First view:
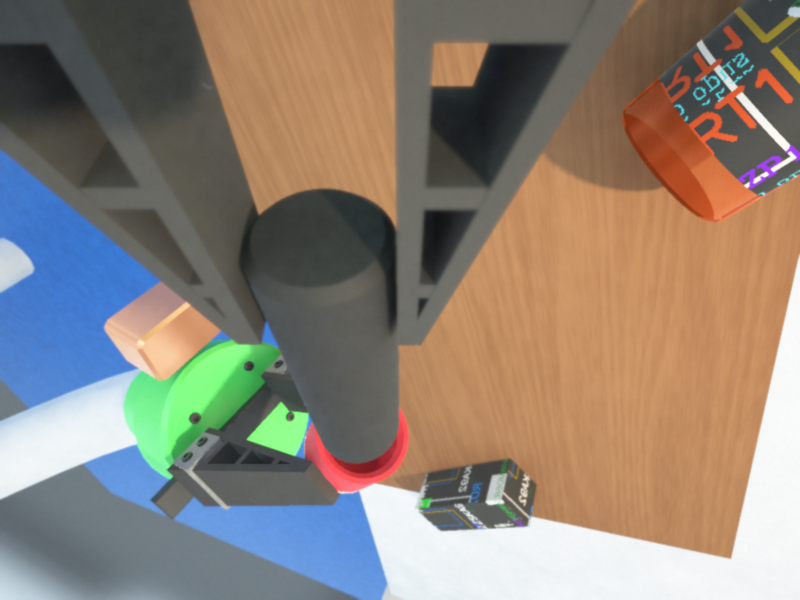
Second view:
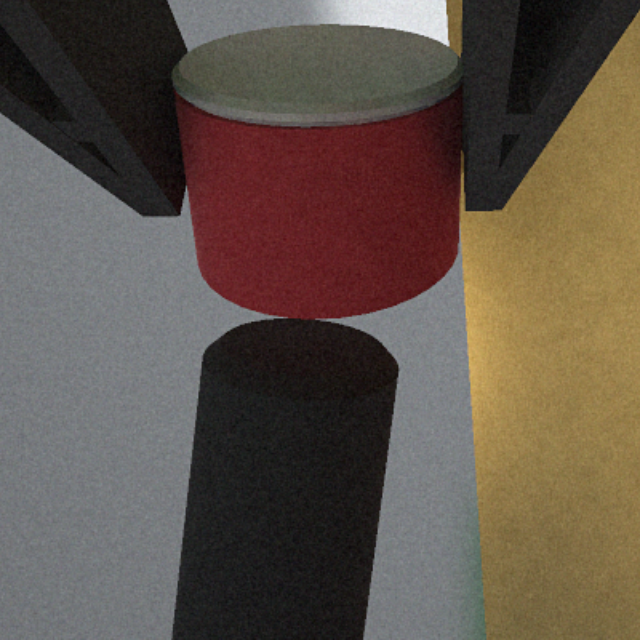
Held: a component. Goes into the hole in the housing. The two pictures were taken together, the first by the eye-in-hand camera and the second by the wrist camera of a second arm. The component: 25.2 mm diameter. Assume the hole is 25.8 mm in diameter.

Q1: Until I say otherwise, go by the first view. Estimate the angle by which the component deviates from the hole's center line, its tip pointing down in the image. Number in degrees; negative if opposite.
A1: +5

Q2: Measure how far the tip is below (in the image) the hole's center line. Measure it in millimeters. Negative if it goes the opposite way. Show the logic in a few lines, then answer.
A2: Tip at [359, 423], hole at [363, 432]
Gap along the axis ≈ 13.3 mm
Pushed straight in, it lands at [348, 433]
Its miss has a component of 2.0 px down in the image
Scale that way ≈ 2.99 px/mm
Offset = 2.0 / 2.99 = 0.7 mm
=> +0.7

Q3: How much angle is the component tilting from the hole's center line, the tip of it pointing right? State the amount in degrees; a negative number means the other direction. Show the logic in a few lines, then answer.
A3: Tip at [359, 423]
50 mm back along its center line: [342, 345]
If it were straight, that would be at [418, 368]
The difference has a component of 73.5 px left
At about 4.33 px/mm, that's 73.5 / 4.33 = 17.0 mm
Its back end leans asin(17.0 / 50) = 20° that way, so its tip points right
=> +20
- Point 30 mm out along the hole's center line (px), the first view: [392, 408]
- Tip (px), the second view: [305, 344]
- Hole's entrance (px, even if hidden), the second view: [331, 241]
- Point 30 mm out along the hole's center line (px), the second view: [340, 419]
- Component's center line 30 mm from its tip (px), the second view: [278, 560]
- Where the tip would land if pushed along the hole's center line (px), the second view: [298, 257]
